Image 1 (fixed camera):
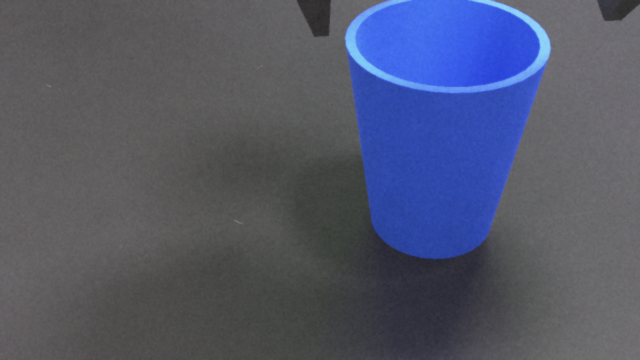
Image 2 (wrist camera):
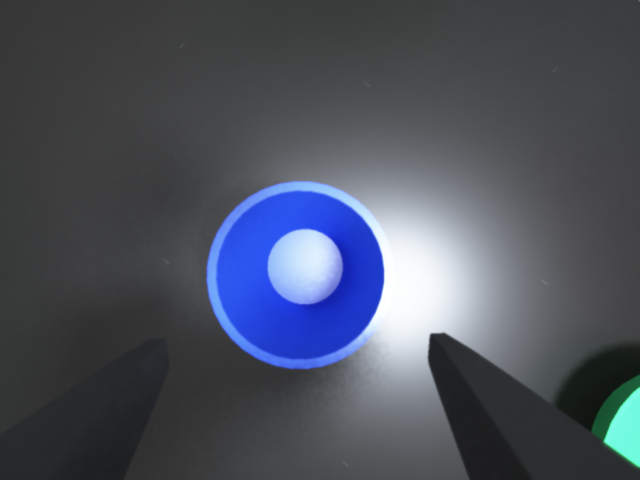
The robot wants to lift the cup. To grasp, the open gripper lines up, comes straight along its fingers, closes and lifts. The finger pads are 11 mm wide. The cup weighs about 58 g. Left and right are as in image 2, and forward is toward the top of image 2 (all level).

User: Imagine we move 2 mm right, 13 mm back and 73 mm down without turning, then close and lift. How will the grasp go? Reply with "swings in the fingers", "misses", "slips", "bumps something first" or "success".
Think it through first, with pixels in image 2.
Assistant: Open fingertips: (221, 343) and (393, 339)
Their height above the table: 35 mm
Way in: clear.
Between the pads: nothing. They close 2 mm to the side of it.
Answer: misses

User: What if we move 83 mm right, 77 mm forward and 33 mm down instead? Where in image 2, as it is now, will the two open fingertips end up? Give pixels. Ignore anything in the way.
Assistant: (390, 151) and (596, 148)

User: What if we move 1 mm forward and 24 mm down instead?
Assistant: (189, 335) and (411, 330)
